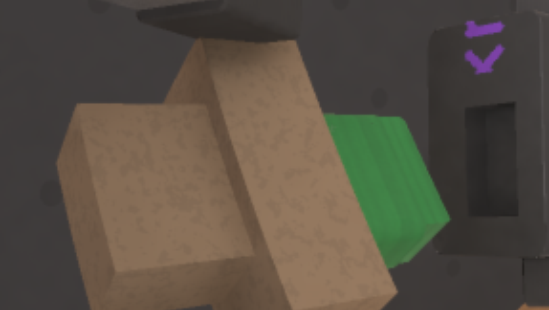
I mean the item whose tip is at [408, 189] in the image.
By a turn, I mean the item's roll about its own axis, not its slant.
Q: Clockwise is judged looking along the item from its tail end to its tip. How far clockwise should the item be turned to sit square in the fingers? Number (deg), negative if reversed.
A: 31.9
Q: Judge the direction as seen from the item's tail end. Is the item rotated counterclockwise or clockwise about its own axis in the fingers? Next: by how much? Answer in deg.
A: Counterclockwise, 31.9°
